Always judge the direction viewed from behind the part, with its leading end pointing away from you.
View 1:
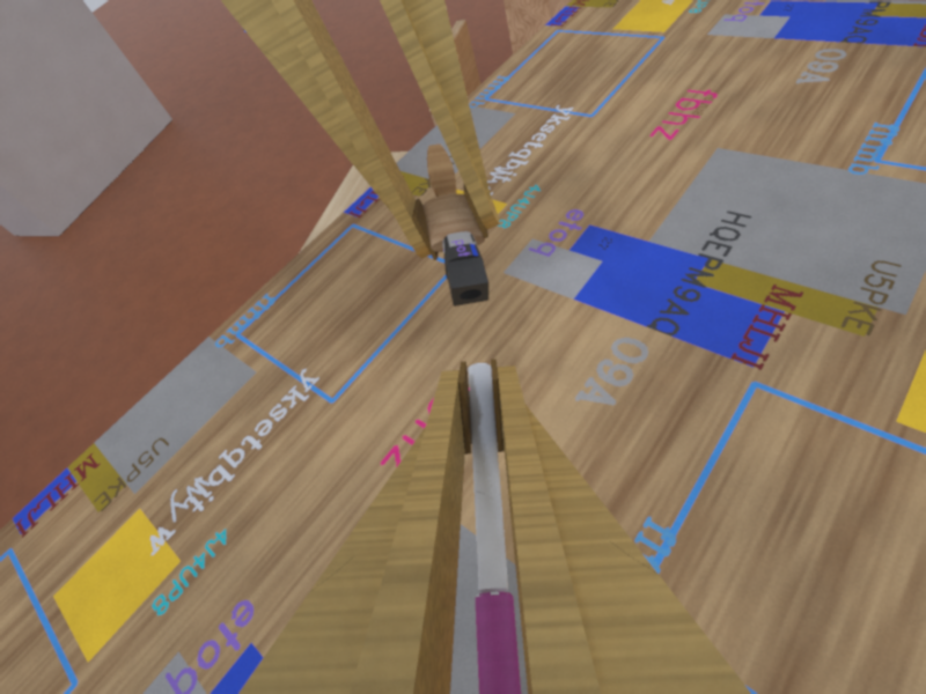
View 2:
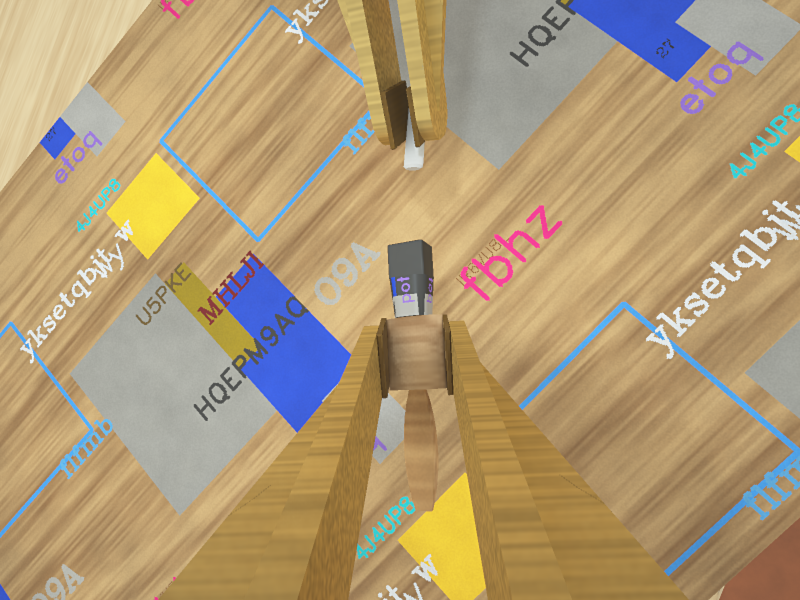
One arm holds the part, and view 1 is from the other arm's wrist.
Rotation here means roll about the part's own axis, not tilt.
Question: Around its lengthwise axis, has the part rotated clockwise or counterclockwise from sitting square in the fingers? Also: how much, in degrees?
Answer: 19.9 degrees counterclockwise
